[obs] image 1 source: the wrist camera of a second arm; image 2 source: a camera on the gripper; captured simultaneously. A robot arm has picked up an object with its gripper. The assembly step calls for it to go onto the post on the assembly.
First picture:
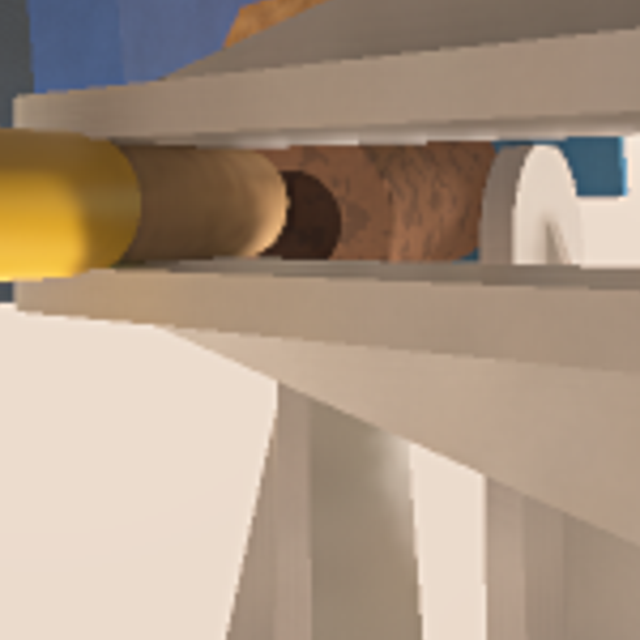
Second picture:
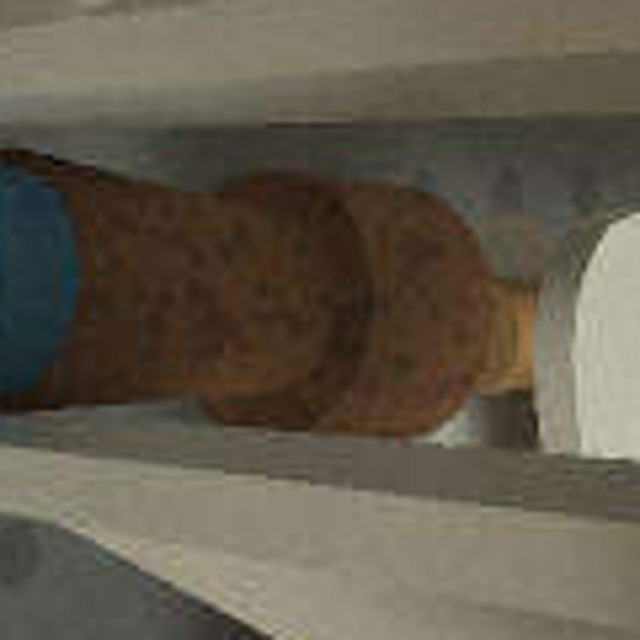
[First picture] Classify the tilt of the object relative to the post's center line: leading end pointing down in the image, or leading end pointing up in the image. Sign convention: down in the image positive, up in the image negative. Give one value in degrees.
5

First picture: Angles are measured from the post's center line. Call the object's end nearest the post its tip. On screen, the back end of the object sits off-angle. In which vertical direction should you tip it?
Down

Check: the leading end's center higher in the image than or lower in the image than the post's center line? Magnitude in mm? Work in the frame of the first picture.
Lower, 1.6 mm

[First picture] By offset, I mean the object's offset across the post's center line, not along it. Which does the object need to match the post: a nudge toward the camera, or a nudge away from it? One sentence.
It needs a nudge toward the camera.

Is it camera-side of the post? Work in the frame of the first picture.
No.

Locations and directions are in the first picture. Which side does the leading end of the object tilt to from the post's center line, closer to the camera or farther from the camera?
Closer

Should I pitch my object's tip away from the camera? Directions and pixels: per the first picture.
Yes.
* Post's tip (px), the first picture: (237, 202)
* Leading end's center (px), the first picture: (291, 222)
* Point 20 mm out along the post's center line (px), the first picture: (341, 202)
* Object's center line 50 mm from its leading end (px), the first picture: (465, 176)
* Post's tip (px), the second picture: (468, 334)
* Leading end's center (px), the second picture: (389, 315)
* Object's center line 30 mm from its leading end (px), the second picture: (80, 287)
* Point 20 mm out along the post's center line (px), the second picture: (310, 334)
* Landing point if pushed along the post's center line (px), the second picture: (488, 315)
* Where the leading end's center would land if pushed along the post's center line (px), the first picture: (221, 223)
